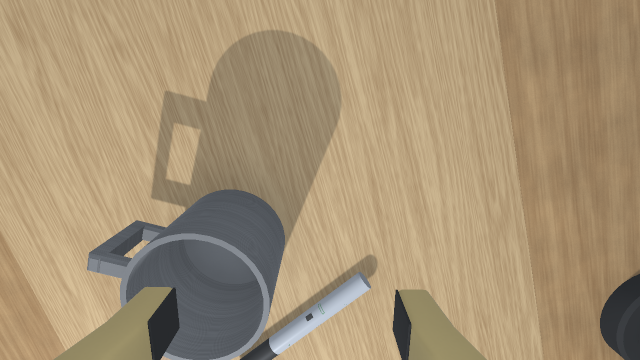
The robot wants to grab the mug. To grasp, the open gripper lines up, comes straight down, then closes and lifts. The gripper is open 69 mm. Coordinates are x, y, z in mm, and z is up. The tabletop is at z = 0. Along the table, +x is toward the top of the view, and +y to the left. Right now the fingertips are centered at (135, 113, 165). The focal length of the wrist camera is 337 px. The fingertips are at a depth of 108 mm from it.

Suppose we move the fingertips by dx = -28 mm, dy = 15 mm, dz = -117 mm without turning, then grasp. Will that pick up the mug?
Yes

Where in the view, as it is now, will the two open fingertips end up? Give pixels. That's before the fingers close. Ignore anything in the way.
(230, 238) and (332, 239)

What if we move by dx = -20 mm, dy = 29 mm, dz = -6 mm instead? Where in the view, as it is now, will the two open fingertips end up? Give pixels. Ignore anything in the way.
(108, 346) and (305, 348)

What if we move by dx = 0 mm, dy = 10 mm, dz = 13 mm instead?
(123, 336) and (368, 339)
